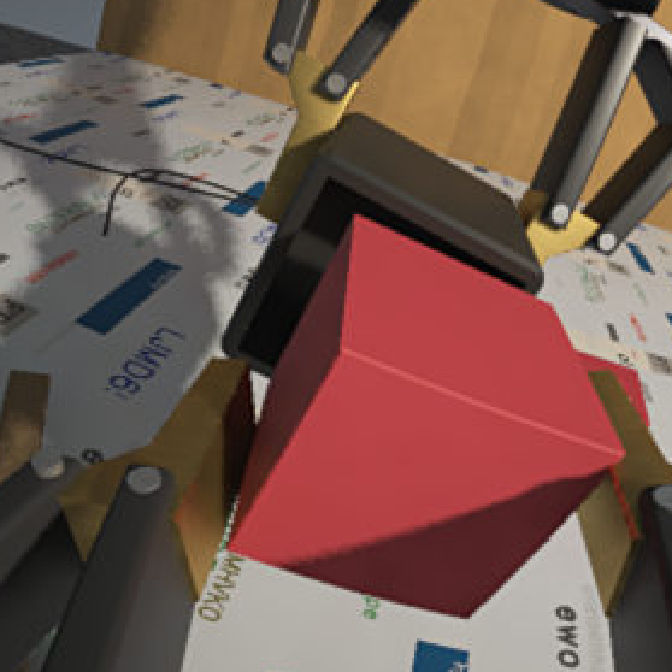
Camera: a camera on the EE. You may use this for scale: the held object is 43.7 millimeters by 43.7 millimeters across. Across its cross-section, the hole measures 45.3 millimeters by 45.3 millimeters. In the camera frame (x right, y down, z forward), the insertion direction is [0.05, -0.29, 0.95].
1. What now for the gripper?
Tilt the held object's tail end 4 degrees left, pivoting on its leading end. Twist it 2 degrees clockwise, as seen from its tail end. Move the held object 6.8 mm left and 3.4 mm toward the camera. Then push it straight in.
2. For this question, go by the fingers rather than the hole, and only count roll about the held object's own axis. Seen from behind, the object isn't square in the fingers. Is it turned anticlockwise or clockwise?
clockwise
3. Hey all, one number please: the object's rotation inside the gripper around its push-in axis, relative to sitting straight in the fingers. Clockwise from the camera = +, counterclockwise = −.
26°
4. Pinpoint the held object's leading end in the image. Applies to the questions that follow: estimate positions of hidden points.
[406, 348]
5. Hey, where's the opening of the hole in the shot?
[375, 320]
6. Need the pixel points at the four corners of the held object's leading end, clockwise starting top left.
[355, 213], [552, 304], [446, 454], [267, 385]
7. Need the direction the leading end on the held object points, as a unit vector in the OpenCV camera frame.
[-0.02, -0.32, 0.95]
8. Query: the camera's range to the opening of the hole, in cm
13.2 cm
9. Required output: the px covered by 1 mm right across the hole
4.8
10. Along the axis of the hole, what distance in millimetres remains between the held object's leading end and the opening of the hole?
4.4 mm
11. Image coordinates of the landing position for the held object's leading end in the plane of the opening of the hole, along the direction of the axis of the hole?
[406, 337]
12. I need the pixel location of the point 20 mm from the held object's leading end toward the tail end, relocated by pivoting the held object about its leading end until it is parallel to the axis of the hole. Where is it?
[402, 406]
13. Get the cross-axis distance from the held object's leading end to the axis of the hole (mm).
7.6
